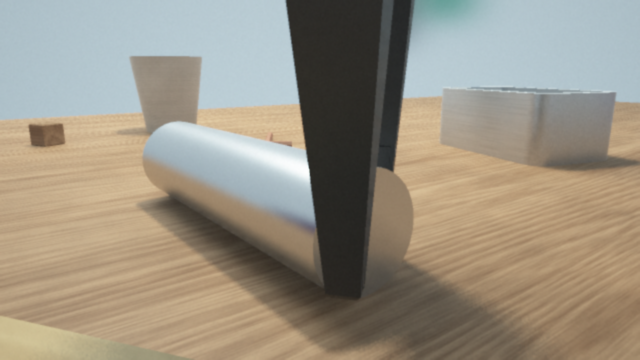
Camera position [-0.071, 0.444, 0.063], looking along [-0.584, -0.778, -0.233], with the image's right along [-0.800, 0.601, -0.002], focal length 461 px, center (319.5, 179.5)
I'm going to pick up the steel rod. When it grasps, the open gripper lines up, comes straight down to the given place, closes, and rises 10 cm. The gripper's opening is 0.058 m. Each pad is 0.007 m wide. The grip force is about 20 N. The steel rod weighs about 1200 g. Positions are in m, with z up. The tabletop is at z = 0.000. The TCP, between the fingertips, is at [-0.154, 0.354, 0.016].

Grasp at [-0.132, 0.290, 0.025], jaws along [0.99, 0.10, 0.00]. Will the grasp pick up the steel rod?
No.
